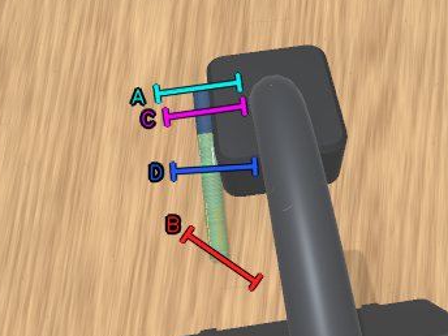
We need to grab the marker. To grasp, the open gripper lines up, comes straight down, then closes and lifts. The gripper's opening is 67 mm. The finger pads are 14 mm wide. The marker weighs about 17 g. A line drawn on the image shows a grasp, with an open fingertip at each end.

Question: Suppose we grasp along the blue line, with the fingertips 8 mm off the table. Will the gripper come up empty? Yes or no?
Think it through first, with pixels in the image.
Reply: Open fingertips: [173, 171] and [254, 166]
Way in: clear.
The fingers overlap it by 8 mm from their tips.
Width at the pads: 15 mm
Once gripped, the pads press on it about 5° from head-on.
Weight: about 17 g
Center of mass: [210, 170], 1 mm horizontally from the middle of where it's gripped
The pads can hold that.
Answer: No
